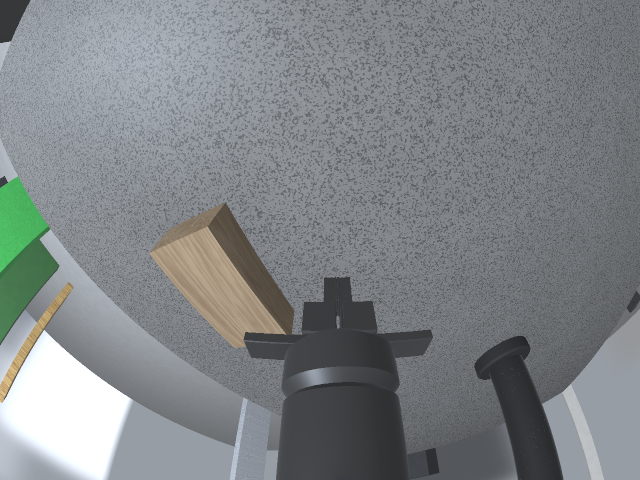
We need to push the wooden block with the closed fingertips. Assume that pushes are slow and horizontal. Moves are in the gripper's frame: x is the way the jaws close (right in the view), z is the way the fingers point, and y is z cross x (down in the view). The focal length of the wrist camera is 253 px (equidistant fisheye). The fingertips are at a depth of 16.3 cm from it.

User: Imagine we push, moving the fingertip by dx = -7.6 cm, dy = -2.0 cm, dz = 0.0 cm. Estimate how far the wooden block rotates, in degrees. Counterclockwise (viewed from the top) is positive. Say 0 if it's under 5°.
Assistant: 23
